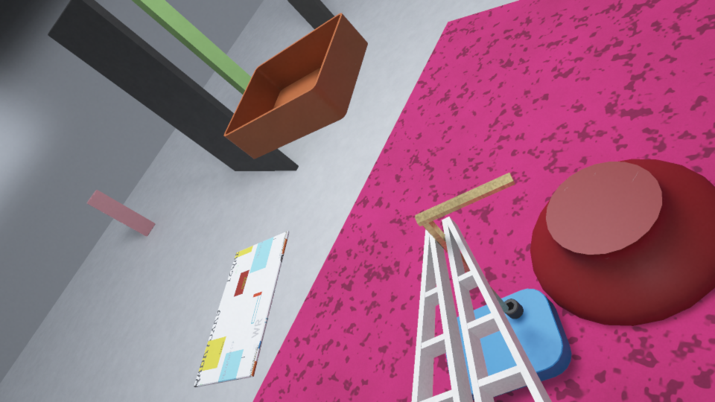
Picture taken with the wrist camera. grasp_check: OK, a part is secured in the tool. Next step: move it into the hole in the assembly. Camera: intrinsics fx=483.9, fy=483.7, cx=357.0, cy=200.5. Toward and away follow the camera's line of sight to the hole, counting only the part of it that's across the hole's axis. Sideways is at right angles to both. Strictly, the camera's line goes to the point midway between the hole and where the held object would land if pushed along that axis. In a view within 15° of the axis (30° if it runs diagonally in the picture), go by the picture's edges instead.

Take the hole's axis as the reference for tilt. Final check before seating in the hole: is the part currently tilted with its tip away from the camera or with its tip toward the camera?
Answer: It is tilted with its tip 10° away from the camera.
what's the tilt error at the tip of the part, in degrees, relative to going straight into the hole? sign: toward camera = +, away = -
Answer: -10°
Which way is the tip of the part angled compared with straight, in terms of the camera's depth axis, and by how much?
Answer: Away from the camera, 10°
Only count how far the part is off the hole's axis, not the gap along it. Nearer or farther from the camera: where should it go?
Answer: farther
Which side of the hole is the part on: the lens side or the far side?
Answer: the lens side
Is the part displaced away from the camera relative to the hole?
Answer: No
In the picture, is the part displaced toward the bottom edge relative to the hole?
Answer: Yes
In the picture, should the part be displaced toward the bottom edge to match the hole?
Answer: No
